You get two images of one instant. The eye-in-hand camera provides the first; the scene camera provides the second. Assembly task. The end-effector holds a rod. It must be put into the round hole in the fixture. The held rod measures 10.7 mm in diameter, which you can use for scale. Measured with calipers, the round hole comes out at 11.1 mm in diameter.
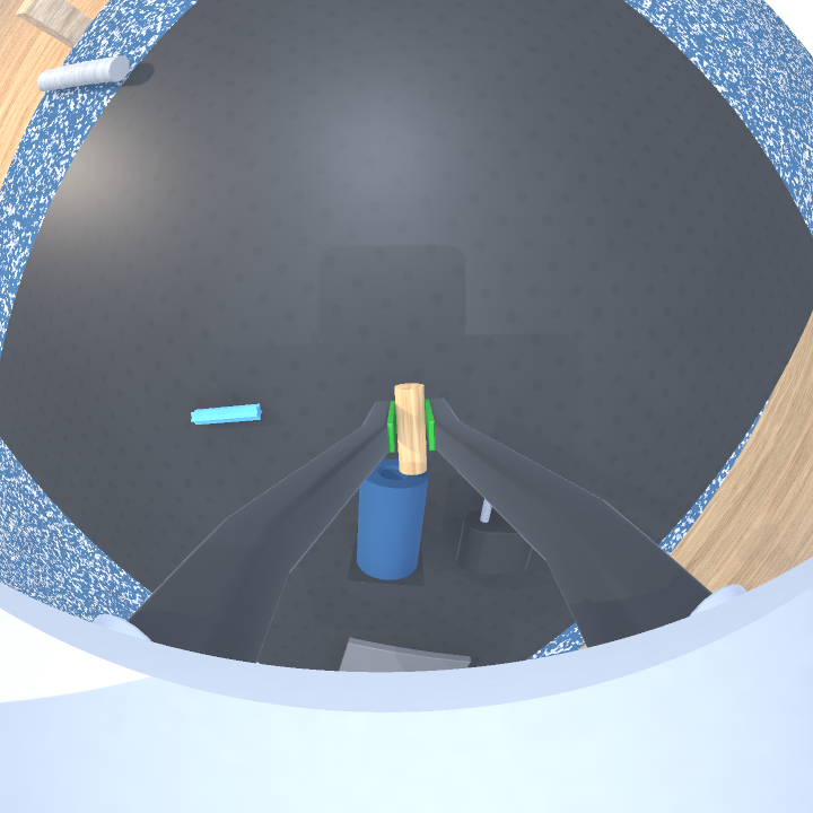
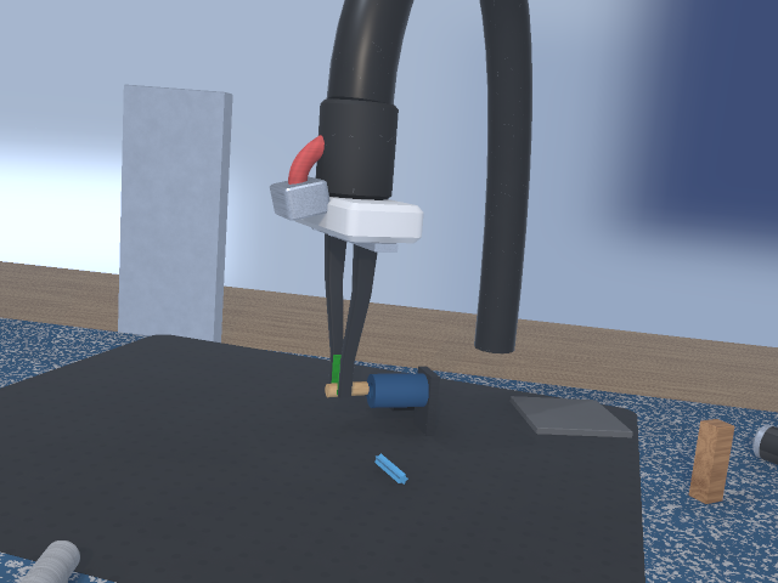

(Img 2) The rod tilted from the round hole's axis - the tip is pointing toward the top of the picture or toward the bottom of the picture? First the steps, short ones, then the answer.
Tip at (366, 388)
30 mm back along its center line: (331, 390)
If it were straight, that would be at (329, 388)
The difference has a component of 1.8 px toward the bottom of the picture
At about 1.28 px/mm, that's 1.8 / 1.28 = 1.4 mm
Its rear end leans asin(1.4 / 30) = 3° that way, so its tip points toward the top of the picture
Answer: Up
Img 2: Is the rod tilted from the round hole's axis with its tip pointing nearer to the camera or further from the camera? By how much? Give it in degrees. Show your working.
If it were straight, the rod would be seen about 74° from end-on
It's seen about 66° from end-on
Its rear end leans 74 - 66 = 8° nearer to the camera, so its tip points further from the camera
Answer: Further, 8°
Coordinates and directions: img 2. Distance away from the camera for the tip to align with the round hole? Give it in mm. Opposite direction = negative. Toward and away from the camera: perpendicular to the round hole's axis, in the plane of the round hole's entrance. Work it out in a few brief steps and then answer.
Img 2: tip at (366, 388), round hole at (370, 390)
Img 1: tip at (413, 469), round hole at (394, 472)
Let g be the gap along the axis, d the offset away from img 2's camera, and s the offset downward in img 2
s ≈ -2.1 mm
In img 2 it looks 3.8 mm out along the axis: 0.96 g + 0.28 d = 3.8
In img 1 it looks 7.1 mm across the axis (right is positive): 0.95 d - 0.32 s = 7.1
Solving: g = 2.0 mm, d = 6.8 mm
Answer: -6.8
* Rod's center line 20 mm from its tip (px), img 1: (410, 420)
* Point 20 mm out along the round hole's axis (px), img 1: (398, 423)
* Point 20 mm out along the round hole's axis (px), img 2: (346, 391)
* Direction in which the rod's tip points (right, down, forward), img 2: [0.90, -0.01, 0.43]
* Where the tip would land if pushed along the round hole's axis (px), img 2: (368, 388)
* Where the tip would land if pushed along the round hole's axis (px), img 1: (412, 473)
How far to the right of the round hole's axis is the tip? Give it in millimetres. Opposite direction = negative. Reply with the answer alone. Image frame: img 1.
7.1
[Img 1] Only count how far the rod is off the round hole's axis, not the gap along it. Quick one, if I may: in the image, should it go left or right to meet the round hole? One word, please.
left
